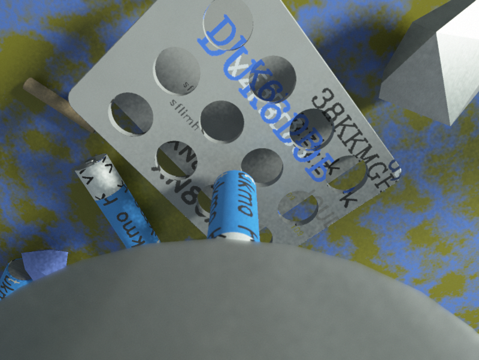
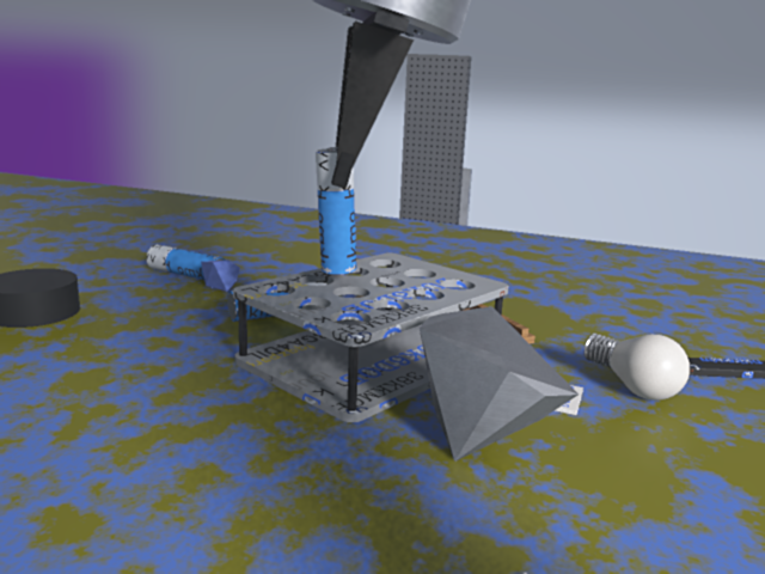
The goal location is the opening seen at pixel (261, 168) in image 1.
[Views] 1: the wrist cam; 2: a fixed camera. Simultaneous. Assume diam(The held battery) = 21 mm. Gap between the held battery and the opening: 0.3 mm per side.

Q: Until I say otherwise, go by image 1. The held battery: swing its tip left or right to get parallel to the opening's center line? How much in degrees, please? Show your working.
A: Tip at (234, 188)
30 mm back along its center line: (233, 225)
If it were straight, that would be at (232, 221)
The difference has a component of 1.0 px right
At about 2.38 px/mm, that's 1.0 / 2.38 = 0.4 mm
Its rear end leans asin(0.4 / 30) = 1° that way, so its tip points left
Answer: Right, 1°
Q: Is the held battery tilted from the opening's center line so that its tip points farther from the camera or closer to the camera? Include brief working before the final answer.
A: If it were straight, the held battery would be seen about 27° from end-on
It's seen about 31° from end-on
Its rear end leans 31 - 27 = 4° farther from the camera, so its tip points closer to the camera
Answer: Closer
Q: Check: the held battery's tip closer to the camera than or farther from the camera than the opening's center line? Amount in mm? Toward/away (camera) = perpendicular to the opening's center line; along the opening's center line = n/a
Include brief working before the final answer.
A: Image 1: tip at (234, 188), opening at (261, 168)
Image 2: tip at (339, 269), opening at (351, 292)
Let g be the gap along the axis, d the offset away from image 1's camera, and s the offset to the right in image 1
s ≈ -13.7 mm
In image 1 it looks 8.8 mm out along the axis: 0.41 g + 0.91 d + 0.08 s = 8.8
In image 2 it looks 13.3 mm out along the axis: 0.95 g - 0.03 d - 0.3 s = 13.3
Solving: g = 9.9 mm, d = 6.4 mm
Answer: Farther, 6.4 mm
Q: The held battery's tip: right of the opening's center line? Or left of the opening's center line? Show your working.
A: Tip at (234, 188), opening at (261, 168)
Gap along the axis ≈ 9.8 mm
Pushed straight in, it lands at (235, 180)
Its miss has a component of 26.9 px left
Scale that way ≈ 1.96 px/mm
Offset = 26.9 / 1.96 = 13.7 mm
Answer: Left
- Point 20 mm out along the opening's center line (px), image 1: (263, 185)
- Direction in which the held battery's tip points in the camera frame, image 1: [0.01, -0.50, 0.86]
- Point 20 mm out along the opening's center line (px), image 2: (352, 258)
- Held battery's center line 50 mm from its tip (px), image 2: (335, 185)
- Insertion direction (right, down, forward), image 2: [-0.04, 0.95, 0.30]
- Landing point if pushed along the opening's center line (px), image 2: (338, 285)
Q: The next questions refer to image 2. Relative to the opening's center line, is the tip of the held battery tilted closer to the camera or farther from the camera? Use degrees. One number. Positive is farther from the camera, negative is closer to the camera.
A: 1
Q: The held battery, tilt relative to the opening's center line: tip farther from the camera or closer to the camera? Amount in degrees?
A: Farther, 1°
